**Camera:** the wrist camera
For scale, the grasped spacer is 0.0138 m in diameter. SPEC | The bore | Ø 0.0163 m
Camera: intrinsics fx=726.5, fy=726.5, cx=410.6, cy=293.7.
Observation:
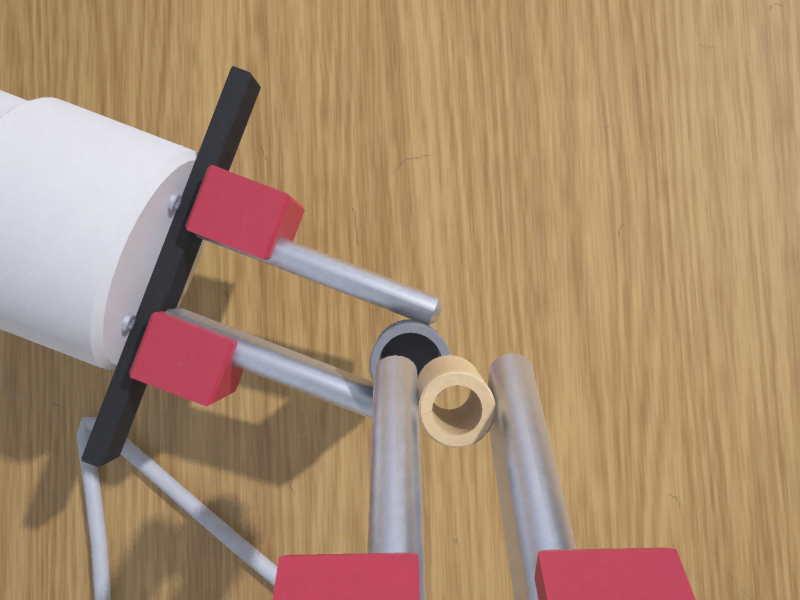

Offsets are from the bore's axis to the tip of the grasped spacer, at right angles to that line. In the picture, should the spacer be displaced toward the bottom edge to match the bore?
No
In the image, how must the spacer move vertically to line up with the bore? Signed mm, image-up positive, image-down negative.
+2 mm
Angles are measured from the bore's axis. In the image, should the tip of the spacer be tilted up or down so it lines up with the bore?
down
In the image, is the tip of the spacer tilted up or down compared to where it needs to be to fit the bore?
up
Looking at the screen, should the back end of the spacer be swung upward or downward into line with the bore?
upward
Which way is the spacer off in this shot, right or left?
It's off to the right.
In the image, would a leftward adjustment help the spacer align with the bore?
Yes
